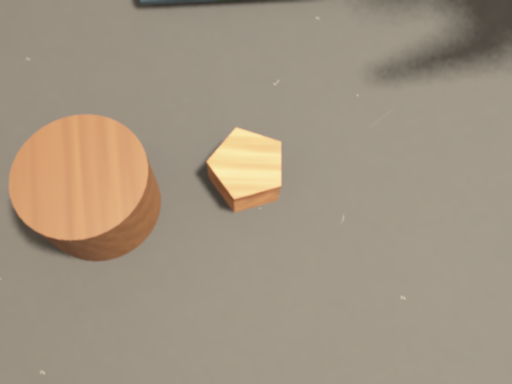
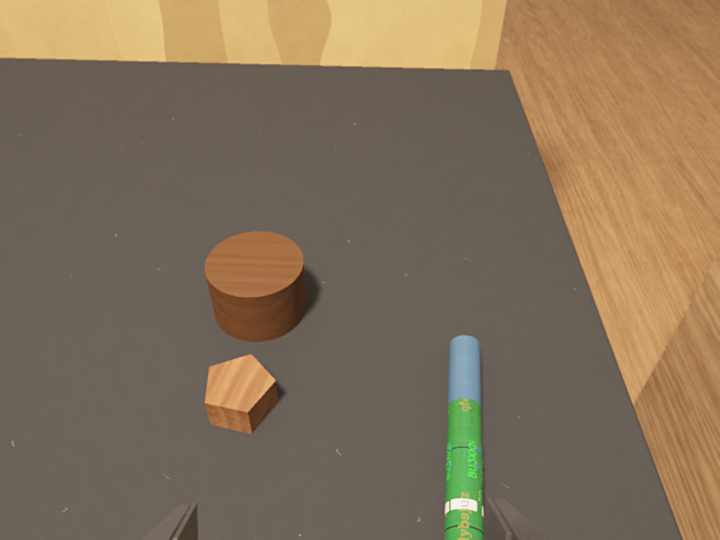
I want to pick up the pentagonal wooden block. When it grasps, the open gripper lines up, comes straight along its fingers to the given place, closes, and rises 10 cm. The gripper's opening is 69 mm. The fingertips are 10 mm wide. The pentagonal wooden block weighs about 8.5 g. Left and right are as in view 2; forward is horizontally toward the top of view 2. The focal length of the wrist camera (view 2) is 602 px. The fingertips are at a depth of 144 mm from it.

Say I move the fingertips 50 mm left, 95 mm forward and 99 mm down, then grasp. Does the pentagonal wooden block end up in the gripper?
No.
